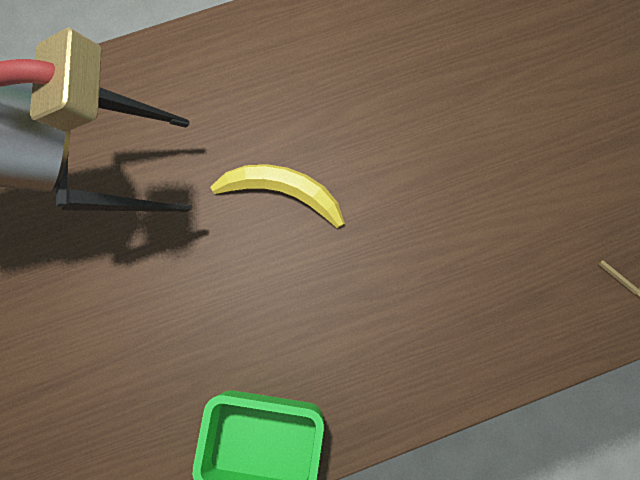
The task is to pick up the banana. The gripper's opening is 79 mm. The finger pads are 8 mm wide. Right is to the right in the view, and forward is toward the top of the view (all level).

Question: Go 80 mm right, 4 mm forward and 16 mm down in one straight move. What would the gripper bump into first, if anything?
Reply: Nothing
